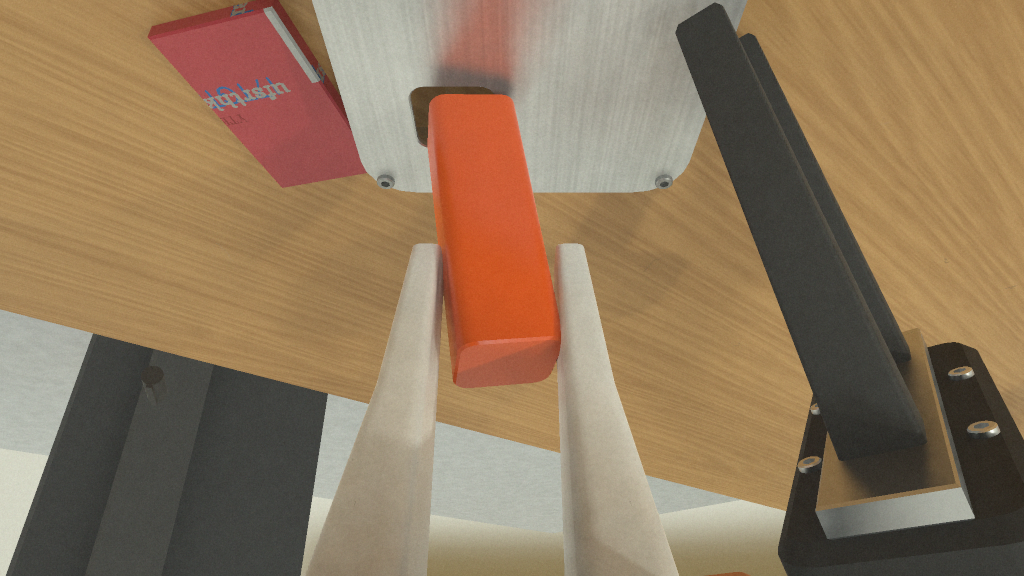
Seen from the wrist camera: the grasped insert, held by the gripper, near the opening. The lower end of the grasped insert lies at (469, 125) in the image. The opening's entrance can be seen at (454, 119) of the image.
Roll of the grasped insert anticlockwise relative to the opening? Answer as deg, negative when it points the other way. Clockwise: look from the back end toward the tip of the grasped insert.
-8
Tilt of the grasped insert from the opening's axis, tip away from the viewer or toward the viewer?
away
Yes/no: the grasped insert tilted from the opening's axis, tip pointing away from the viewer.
yes
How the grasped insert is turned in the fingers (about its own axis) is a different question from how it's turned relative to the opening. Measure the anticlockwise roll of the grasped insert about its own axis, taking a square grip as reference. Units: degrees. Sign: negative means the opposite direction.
-8
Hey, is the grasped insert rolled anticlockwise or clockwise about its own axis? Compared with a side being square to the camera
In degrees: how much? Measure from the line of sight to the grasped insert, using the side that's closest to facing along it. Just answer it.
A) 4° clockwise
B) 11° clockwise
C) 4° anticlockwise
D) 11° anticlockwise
B
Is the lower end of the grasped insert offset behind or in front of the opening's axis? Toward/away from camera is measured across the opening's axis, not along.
in front
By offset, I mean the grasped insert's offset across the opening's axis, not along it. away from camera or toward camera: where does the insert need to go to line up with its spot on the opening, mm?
away from camera, 2.5 mm
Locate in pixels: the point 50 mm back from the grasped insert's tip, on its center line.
(496, 297)
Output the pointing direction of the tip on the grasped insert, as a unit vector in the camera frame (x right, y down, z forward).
[-0.15, -0.85, 0.51]
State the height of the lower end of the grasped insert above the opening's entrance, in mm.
4.1 mm
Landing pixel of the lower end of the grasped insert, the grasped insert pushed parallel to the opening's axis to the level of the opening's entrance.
(470, 113)
